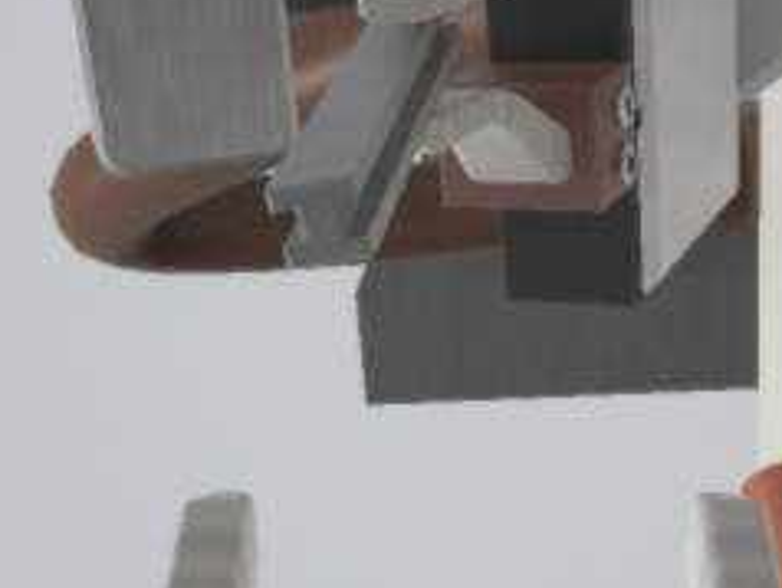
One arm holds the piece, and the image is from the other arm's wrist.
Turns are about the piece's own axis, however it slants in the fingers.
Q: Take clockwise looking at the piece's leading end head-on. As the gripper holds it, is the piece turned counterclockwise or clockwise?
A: counterclockwise
